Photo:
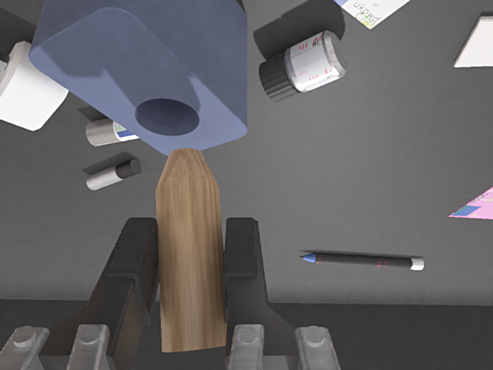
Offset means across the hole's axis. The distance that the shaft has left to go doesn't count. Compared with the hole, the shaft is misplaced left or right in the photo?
Right
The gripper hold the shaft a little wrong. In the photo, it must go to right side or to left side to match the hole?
Left side
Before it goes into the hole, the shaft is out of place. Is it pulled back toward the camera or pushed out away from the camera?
Pushed out
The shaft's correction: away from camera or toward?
Toward the camera.
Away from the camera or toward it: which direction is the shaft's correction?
Toward the camera.
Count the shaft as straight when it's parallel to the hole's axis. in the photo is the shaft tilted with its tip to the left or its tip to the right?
left
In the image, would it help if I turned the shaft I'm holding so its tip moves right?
Yes
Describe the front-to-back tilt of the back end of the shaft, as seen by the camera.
Leaning away from the camera
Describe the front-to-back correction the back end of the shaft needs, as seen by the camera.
Leaning toward the camera
